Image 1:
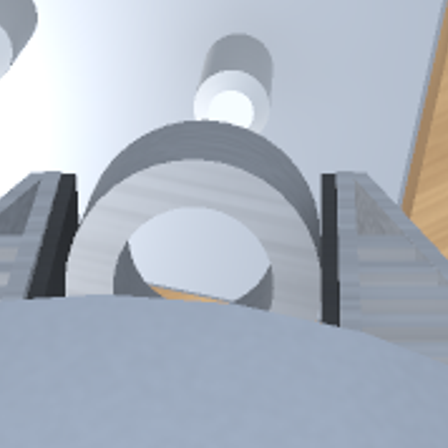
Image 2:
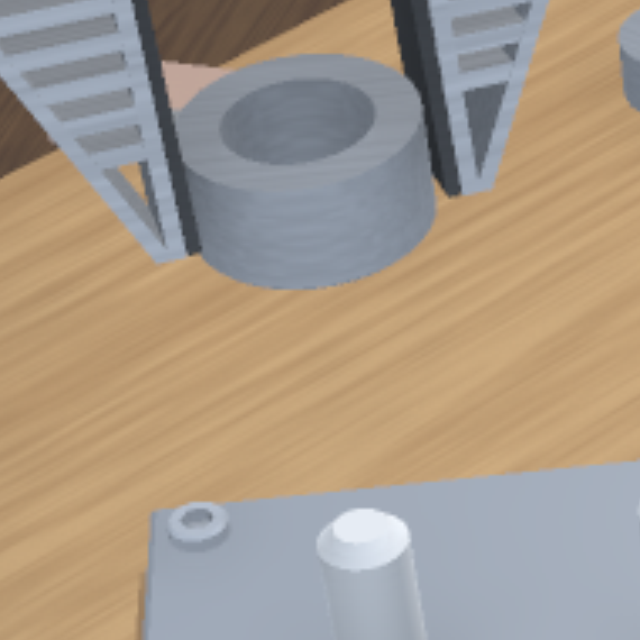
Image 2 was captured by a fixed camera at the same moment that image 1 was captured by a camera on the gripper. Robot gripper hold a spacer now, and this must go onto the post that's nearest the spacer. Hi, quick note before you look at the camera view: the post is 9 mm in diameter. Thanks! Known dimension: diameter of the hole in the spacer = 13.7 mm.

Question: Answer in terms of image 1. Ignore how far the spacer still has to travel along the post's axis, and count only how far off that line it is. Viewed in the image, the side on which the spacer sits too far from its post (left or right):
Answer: Left
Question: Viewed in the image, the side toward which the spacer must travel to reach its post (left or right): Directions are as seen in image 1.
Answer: Right
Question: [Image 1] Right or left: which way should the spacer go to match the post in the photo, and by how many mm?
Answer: Right, 0.7 mm
